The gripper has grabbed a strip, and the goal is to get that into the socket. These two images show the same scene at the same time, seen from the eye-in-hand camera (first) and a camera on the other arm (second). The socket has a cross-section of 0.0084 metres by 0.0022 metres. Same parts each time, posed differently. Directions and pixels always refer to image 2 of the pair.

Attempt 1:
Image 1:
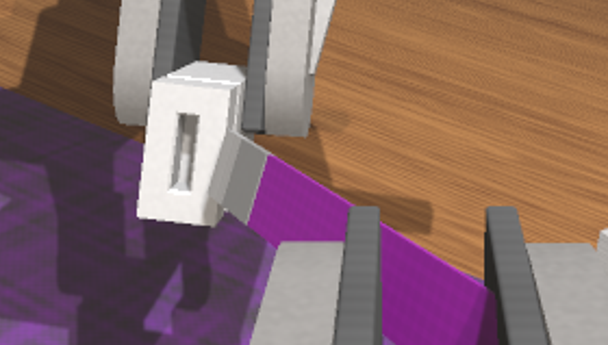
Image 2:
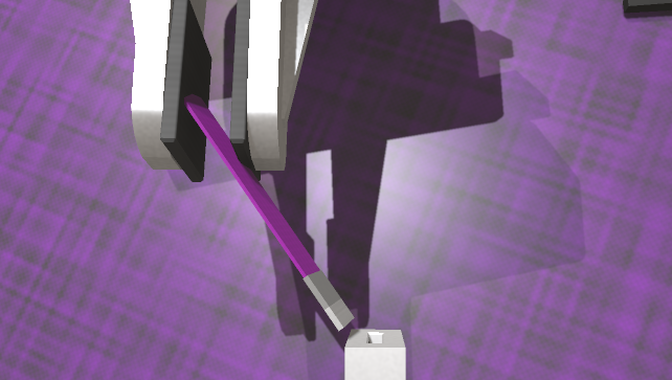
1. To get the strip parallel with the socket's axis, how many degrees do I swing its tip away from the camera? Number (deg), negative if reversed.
5
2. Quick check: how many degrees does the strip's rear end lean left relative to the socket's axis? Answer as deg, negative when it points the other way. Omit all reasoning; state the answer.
35
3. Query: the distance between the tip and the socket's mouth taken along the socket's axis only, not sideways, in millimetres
2 mm

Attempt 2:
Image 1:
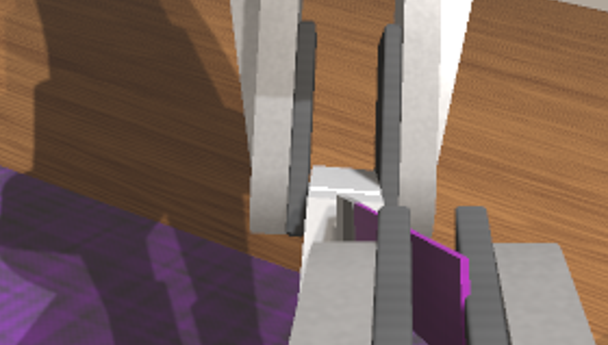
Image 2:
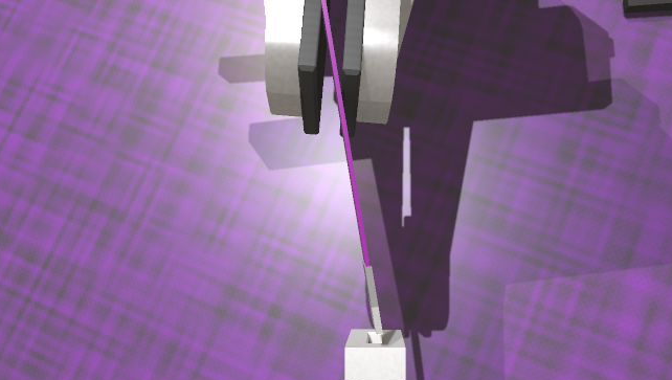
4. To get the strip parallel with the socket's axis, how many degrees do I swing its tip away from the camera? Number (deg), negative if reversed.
-7
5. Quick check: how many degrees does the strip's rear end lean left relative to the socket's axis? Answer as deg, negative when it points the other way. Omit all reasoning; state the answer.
9
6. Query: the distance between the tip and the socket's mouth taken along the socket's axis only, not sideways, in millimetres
3 mm

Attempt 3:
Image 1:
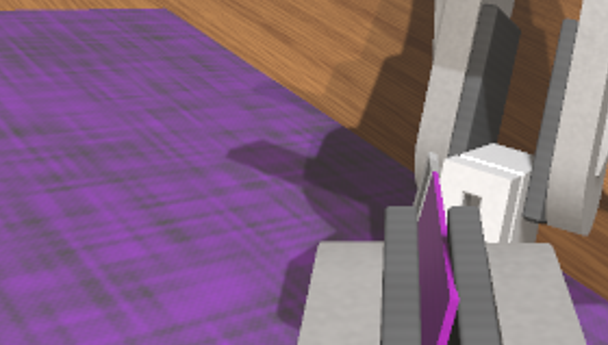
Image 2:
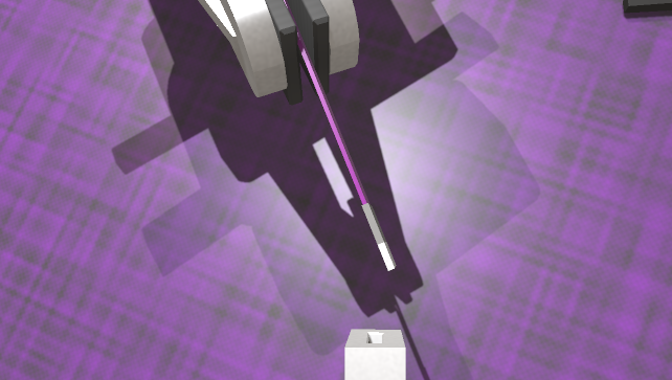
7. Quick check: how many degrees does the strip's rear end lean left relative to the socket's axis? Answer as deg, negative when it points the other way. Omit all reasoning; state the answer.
22
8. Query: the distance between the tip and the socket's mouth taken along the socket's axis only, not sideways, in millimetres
12 mm

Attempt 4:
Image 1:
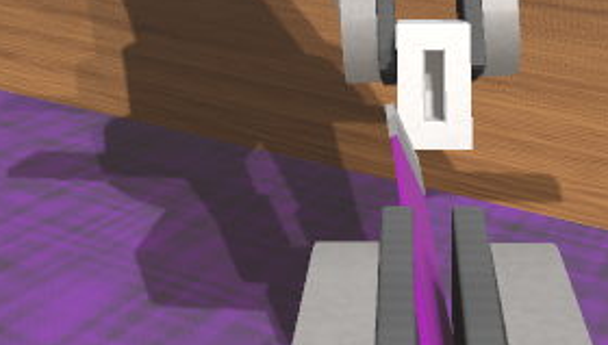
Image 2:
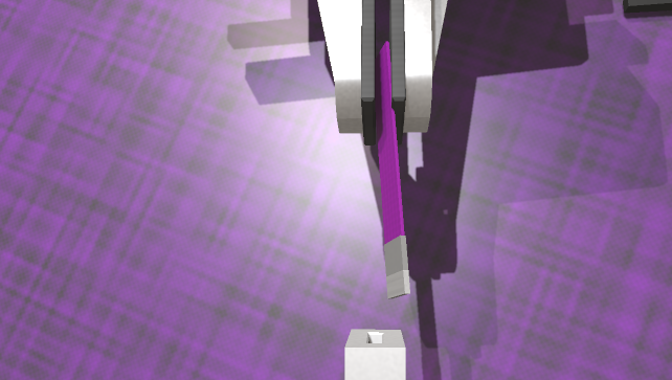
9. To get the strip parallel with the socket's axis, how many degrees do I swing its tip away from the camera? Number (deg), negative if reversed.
12
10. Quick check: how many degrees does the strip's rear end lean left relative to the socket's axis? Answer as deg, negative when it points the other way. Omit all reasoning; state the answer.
4
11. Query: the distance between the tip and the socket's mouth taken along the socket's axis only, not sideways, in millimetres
6 mm
